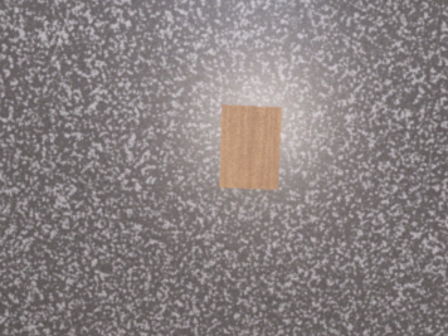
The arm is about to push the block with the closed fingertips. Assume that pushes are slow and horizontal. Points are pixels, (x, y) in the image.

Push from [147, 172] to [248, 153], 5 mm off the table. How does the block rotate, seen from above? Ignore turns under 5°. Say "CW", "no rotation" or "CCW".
CCW
